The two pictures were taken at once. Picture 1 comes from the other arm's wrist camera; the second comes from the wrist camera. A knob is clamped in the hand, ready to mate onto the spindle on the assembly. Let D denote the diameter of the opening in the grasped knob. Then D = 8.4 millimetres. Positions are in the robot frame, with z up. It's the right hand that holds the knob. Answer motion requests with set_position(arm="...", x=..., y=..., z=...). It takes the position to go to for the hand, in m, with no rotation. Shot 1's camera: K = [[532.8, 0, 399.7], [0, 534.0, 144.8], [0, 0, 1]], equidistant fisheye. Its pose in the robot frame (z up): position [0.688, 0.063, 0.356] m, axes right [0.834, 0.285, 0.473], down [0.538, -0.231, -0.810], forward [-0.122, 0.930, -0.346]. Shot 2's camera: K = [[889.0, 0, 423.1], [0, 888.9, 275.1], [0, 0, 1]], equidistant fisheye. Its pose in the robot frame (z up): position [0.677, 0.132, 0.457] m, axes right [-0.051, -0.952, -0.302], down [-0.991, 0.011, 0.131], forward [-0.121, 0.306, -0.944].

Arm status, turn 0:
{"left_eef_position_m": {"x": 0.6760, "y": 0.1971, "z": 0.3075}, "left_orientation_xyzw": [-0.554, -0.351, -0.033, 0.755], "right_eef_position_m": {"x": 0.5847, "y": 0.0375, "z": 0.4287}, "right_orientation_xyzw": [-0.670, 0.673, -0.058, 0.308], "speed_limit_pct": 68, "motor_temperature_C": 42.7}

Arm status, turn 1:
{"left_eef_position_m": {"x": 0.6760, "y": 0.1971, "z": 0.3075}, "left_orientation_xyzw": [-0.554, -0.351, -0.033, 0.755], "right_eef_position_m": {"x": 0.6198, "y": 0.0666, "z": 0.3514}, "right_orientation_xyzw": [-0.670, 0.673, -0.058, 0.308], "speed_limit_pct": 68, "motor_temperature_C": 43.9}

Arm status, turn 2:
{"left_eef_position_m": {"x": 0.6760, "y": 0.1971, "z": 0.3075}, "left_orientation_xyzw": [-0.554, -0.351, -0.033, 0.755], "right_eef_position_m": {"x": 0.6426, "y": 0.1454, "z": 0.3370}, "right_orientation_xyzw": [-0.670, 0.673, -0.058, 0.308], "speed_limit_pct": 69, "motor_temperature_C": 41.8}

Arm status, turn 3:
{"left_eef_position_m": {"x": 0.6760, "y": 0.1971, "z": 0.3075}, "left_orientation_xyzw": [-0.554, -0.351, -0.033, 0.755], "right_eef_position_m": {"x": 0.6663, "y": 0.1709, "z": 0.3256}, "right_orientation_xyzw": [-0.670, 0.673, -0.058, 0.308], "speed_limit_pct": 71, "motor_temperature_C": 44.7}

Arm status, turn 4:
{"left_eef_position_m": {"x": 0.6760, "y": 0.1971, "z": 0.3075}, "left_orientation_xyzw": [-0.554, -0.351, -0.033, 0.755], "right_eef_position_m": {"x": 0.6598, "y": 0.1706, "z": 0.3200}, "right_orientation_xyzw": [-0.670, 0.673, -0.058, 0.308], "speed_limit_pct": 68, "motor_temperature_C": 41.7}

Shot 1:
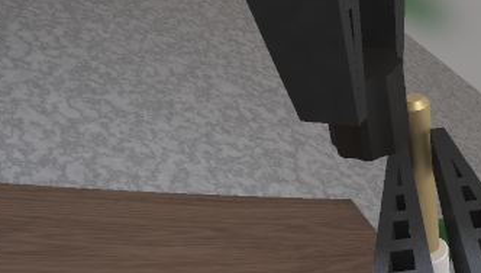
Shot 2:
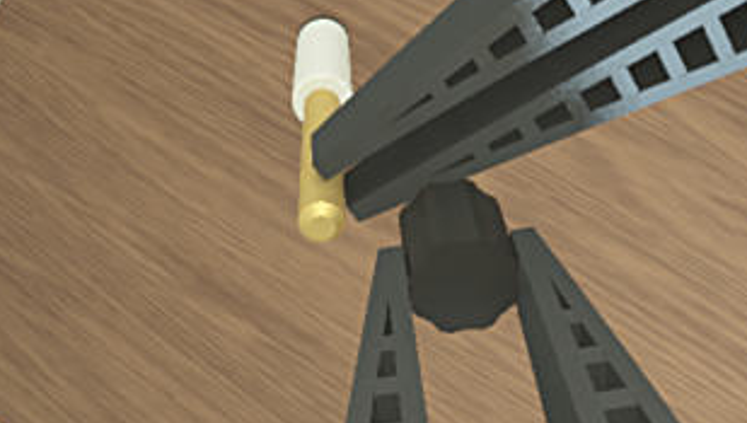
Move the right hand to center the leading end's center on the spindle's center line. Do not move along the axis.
set_position(arm="right", x=0.6602, y=0.1907, z=0.3285)
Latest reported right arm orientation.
[-0.670, 0.673, -0.058, 0.308]
